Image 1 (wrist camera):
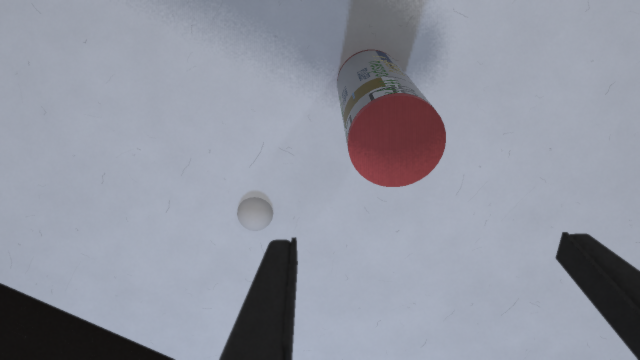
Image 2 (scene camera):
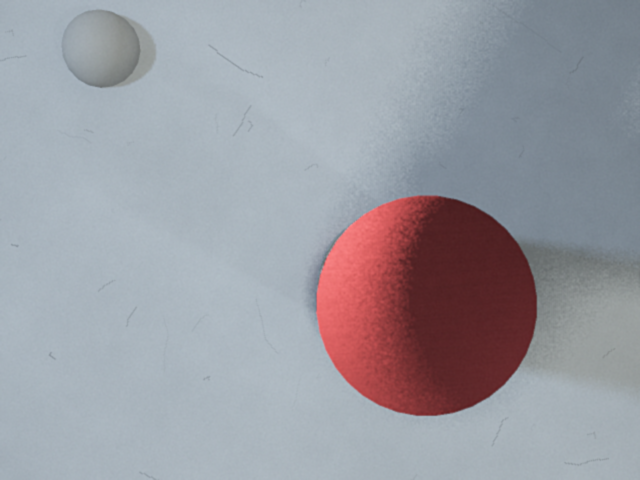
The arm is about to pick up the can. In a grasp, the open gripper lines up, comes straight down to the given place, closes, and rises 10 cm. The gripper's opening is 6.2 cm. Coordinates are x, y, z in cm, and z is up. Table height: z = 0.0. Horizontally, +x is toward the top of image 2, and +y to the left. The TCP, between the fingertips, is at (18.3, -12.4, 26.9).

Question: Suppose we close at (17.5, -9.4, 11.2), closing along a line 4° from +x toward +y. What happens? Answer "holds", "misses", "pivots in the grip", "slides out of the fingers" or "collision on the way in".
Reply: collision on the way in
